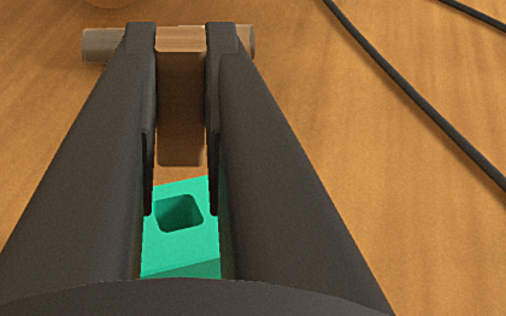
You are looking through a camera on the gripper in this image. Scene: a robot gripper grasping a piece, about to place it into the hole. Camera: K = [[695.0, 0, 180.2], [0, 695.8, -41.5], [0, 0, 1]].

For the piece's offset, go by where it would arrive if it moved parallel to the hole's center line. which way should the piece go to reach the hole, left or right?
left
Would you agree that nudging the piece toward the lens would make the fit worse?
Yes
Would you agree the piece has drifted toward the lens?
Yes
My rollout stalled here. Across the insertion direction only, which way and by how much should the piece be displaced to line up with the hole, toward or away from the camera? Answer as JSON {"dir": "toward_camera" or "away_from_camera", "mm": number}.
{"dir": "away_from_camera", "mm": 2.4}
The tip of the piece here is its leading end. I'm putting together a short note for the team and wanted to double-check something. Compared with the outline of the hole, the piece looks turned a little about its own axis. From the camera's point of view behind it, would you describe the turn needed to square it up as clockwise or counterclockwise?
Counterclockwise
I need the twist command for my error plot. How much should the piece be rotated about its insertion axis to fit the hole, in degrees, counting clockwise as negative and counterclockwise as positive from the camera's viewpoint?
17.3°
